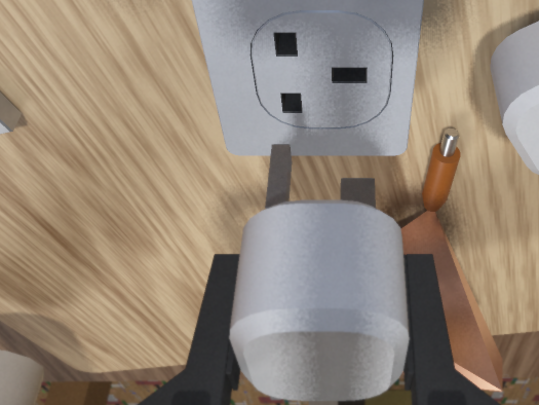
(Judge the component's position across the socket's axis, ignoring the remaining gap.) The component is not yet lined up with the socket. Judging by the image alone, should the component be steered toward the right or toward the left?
Toward the left
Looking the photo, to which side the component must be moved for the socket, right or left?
Left
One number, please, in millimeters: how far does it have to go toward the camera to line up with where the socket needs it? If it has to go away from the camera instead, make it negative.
-2 mm
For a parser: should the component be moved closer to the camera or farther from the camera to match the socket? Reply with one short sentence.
It should be moved farther from the camera.
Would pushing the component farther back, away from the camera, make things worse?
No
